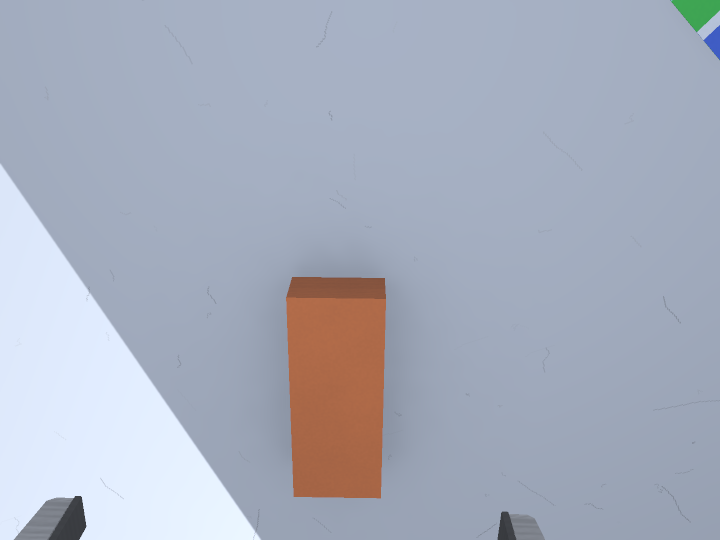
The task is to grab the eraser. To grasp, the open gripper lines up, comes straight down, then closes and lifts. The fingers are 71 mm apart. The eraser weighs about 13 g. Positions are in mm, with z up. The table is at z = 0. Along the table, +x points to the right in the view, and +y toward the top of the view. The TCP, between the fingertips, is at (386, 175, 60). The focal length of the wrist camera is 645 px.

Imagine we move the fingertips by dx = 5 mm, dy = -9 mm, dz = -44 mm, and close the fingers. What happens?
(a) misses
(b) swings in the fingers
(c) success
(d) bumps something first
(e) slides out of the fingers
a

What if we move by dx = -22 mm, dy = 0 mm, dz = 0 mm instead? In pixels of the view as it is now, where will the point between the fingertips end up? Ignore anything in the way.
(163, 517)
